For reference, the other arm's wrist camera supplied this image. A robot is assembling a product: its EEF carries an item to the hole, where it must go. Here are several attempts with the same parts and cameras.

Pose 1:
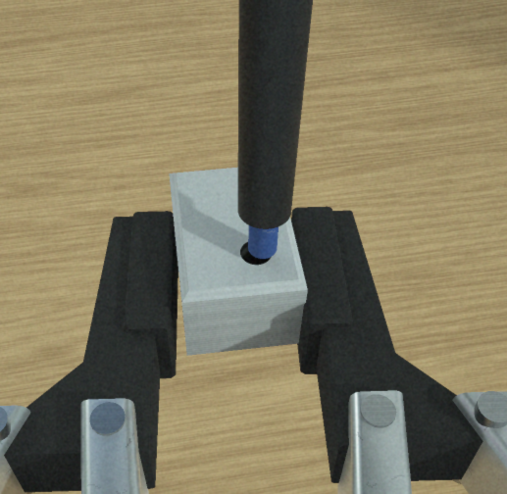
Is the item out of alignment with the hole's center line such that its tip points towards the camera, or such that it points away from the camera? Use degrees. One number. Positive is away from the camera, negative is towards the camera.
-5.0
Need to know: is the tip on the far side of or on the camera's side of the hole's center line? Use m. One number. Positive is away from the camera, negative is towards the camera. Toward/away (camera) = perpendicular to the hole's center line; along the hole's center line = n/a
-0.0005
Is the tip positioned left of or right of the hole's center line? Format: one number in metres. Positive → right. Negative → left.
0.0009
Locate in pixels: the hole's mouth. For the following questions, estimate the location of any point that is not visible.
(256, 252)
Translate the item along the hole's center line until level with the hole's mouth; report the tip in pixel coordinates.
(262, 255)
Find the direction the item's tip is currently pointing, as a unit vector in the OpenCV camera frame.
[0.00, 0.70, 0.72]

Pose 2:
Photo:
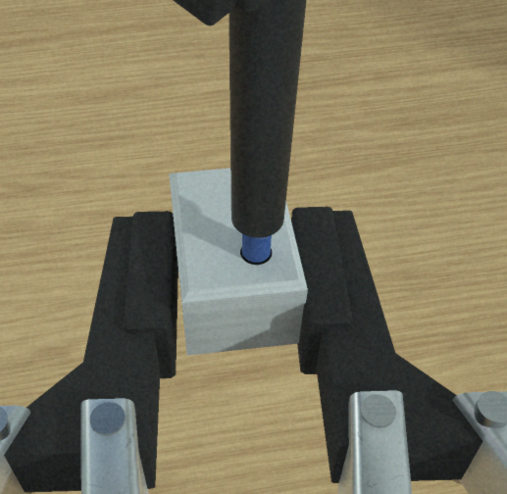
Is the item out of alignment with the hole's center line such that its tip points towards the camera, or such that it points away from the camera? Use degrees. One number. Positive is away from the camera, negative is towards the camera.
0.0
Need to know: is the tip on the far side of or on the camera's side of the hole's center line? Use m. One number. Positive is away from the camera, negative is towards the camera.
0.0000
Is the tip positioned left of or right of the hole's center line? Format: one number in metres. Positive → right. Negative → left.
0.0000
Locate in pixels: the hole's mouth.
(256, 252)
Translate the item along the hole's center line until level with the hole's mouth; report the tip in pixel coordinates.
(256, 252)
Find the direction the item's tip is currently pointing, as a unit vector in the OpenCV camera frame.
[0.01, 0.63, 0.78]

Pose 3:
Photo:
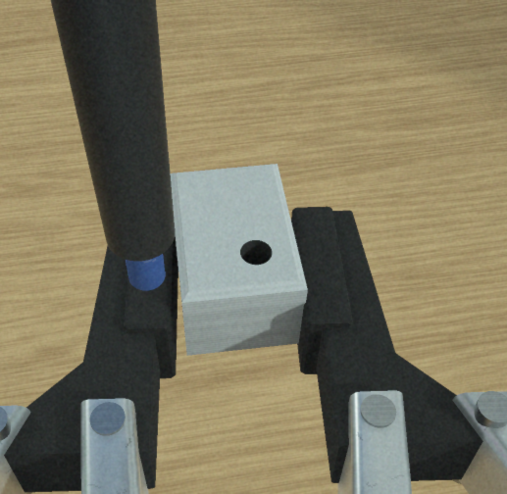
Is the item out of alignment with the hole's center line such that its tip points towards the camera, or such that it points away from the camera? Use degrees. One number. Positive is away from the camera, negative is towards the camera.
0.0
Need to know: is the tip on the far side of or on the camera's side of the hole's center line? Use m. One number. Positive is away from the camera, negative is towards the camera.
-0.0160
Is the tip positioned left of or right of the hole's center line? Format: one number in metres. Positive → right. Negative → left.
-0.0144
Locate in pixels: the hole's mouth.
(256, 252)
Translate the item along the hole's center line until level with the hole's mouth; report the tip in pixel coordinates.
(158, 349)
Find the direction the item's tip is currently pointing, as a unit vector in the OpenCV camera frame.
[0.01, 0.63, 0.78]

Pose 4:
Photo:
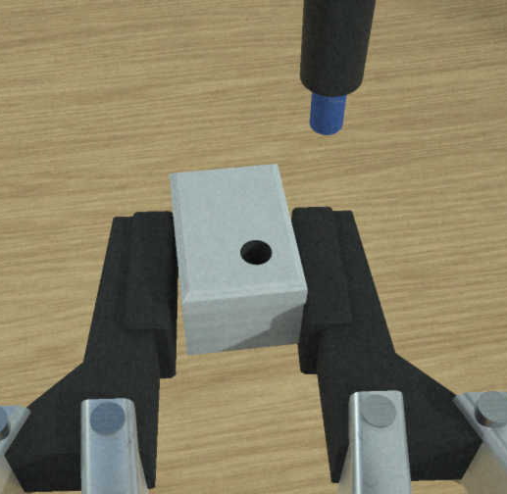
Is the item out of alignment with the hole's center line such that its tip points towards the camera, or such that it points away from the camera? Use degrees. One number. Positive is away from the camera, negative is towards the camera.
2.1
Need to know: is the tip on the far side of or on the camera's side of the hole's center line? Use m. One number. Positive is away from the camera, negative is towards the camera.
0.0041
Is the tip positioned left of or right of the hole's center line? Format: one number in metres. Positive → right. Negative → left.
0.0079
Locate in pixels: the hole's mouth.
(256, 252)
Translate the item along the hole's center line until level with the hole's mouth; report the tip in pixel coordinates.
(310, 236)
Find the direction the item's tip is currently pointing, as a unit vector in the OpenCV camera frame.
[0.04, 0.60, 0.80]

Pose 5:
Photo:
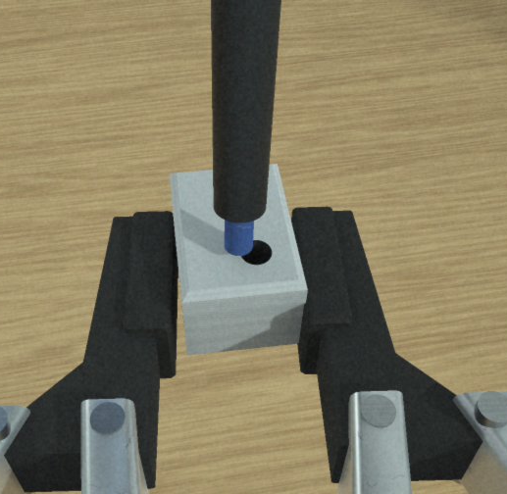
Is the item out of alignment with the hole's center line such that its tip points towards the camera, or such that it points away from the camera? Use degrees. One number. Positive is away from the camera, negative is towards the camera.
-8.9
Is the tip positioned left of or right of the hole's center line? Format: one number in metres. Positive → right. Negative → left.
-0.0026
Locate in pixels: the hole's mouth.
(256, 252)
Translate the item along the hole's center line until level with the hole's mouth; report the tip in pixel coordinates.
(238, 252)
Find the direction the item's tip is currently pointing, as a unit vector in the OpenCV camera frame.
[-0.01, 0.74, 0.67]

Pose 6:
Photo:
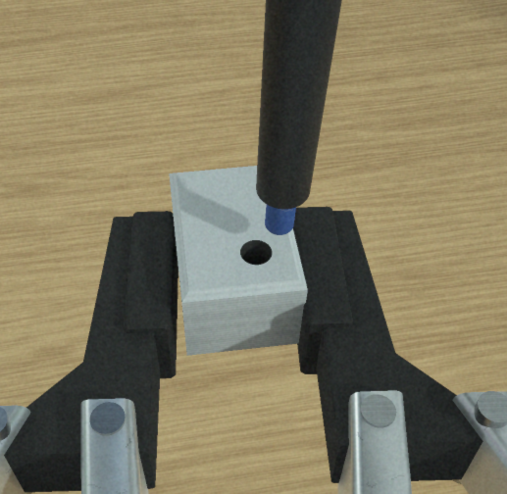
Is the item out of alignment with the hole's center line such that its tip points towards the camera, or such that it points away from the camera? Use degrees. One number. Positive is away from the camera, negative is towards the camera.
1.0
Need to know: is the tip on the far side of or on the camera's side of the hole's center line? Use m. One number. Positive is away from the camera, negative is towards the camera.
0.0022
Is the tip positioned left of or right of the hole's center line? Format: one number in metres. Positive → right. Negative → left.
0.0031
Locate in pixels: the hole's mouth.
(256, 252)
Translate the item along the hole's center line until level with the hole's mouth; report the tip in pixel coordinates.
(277, 242)
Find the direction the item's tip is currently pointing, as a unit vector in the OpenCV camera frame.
[-0.01, 0.62, 0.79]

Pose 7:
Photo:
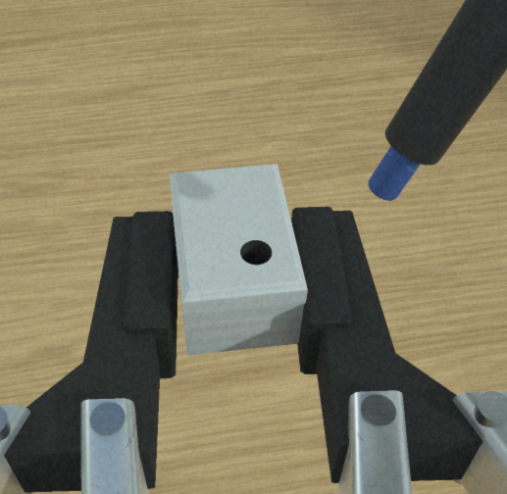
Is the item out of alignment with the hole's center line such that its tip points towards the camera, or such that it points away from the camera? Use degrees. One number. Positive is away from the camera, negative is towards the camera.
-8.7
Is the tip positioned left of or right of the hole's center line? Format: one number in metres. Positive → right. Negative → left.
0.0159
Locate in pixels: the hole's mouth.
(256, 252)
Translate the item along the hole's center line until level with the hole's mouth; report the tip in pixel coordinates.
(363, 266)
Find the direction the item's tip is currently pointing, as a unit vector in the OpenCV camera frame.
[-0.33, 0.66, 0.68]

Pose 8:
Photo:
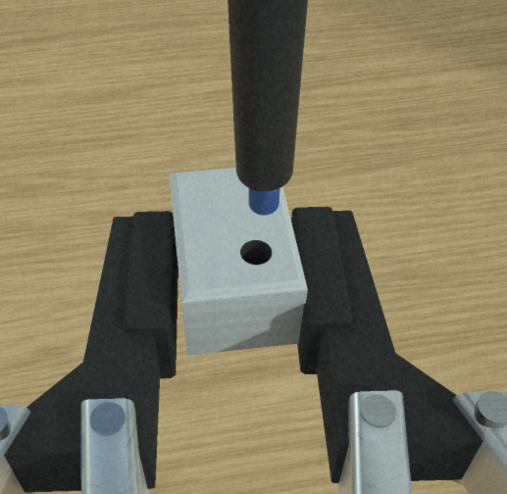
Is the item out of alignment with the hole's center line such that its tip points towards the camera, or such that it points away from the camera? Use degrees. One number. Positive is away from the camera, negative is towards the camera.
6.7
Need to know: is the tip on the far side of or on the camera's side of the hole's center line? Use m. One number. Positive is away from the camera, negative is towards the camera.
0.0010
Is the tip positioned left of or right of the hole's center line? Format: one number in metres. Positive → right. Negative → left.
0.0008
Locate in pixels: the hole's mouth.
(256, 252)
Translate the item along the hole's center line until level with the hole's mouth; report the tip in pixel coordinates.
(261, 247)
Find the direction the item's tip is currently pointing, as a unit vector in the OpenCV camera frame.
[0.04, 0.54, 0.84]
